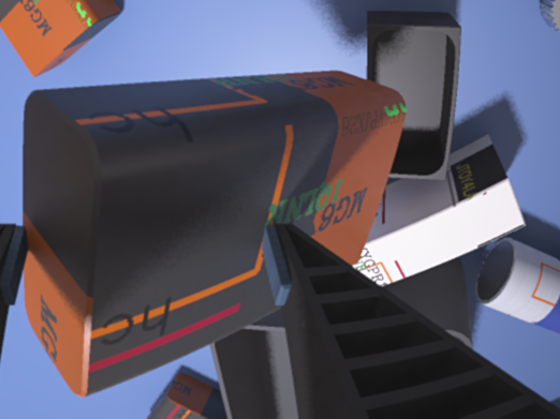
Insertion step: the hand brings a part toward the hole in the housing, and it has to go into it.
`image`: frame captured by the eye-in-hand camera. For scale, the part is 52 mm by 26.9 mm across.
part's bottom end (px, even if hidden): (344, 171)
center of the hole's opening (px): (411, 106)
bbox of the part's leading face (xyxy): [289, 68, 409, 269]
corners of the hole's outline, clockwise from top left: (371, 29), (456, 31), (442, 176), (365, 172)
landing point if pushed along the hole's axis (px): (353, 104)
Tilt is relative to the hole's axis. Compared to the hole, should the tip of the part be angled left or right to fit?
Left.
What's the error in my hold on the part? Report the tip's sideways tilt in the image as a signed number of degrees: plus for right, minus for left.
28°
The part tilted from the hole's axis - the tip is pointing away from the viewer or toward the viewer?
away
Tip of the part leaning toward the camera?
No
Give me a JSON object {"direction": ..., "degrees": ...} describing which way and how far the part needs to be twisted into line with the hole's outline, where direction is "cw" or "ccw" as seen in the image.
{"direction": "ccw", "degrees": 9}
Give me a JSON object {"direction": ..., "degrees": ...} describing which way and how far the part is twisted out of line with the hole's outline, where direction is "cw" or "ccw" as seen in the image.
{"direction": "cw", "degrees": 9}
